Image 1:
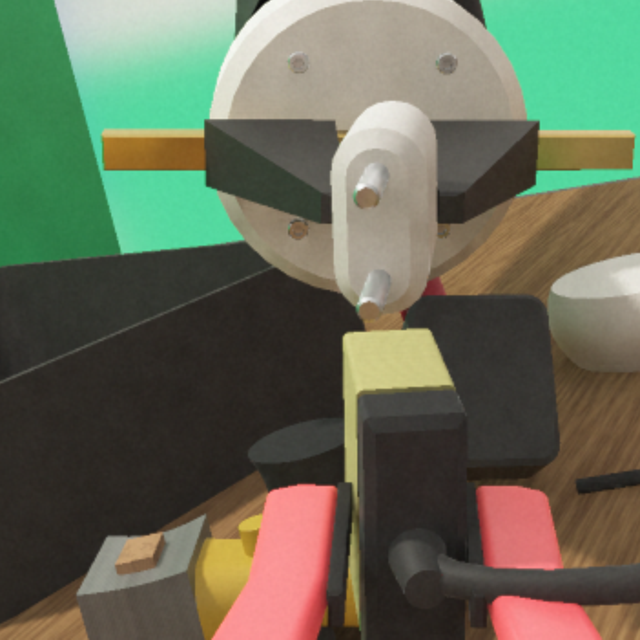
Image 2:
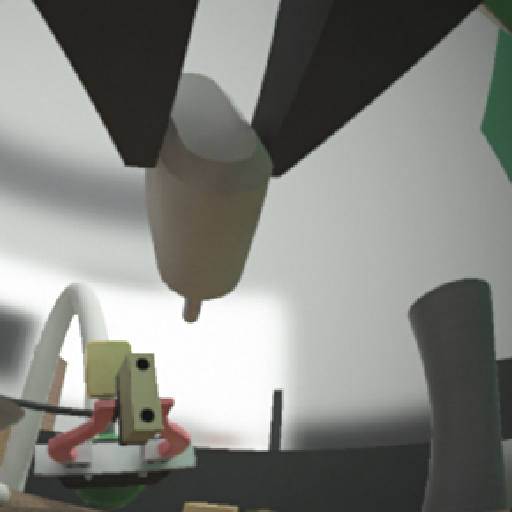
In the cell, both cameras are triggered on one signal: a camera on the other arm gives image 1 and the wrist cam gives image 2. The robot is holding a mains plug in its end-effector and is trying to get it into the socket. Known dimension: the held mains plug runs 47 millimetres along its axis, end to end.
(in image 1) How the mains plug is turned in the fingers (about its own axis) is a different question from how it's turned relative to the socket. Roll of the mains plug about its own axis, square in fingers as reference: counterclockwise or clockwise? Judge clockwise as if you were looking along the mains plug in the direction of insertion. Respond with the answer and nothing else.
clockwise

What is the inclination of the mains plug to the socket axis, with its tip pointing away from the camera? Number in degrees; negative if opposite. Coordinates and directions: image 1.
-3.6

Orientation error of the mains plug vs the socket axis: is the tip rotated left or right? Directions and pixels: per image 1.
left

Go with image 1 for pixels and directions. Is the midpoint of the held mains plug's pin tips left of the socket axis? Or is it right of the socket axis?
right

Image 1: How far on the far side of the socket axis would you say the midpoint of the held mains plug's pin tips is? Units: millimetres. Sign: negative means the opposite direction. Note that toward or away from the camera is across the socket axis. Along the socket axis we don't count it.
-6.0

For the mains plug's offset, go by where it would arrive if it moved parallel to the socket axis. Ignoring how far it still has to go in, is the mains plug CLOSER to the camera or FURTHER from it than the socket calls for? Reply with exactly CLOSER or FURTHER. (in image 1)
CLOSER
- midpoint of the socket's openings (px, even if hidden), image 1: (388, 444)
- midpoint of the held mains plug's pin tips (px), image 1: (367, 254)
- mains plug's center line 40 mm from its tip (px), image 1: (392, 191)
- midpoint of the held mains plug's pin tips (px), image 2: (183, 283)
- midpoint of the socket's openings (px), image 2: (145, 389)
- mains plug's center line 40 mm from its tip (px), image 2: (200, 142)
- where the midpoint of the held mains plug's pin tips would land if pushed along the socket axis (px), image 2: (134, 370)
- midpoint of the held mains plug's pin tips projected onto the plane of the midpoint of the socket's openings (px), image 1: (413, 388)

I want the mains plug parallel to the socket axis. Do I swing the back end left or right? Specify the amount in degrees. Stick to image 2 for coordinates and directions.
right, 13.0 deg
